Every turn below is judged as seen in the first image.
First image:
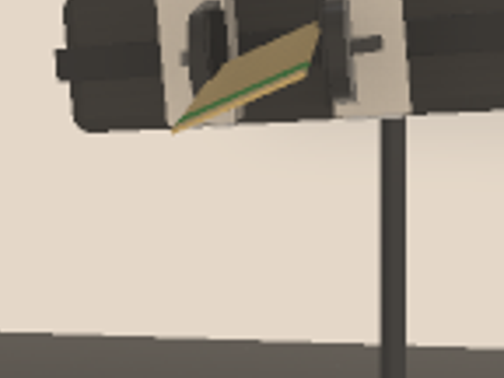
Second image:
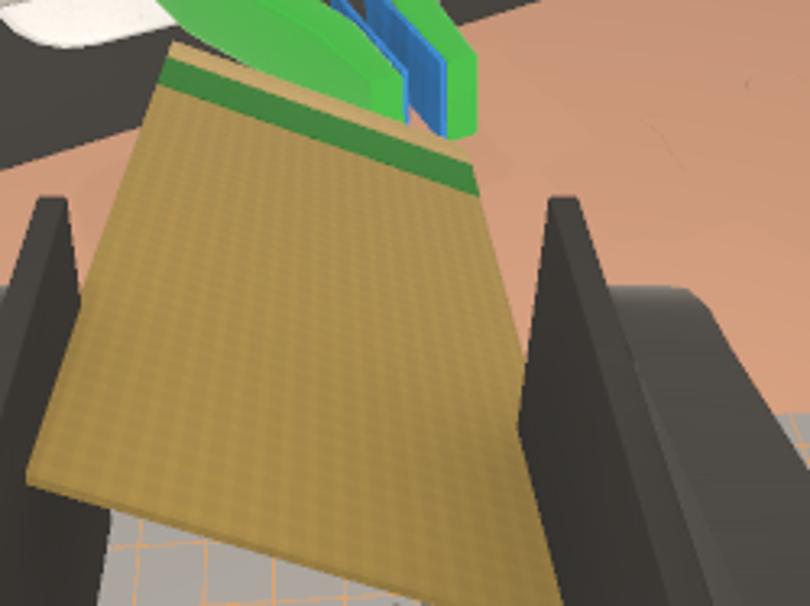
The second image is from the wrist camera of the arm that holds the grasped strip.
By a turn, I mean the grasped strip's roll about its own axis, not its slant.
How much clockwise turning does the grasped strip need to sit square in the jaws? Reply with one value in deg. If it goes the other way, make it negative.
21

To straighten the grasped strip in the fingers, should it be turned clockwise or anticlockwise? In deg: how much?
21° clockwise
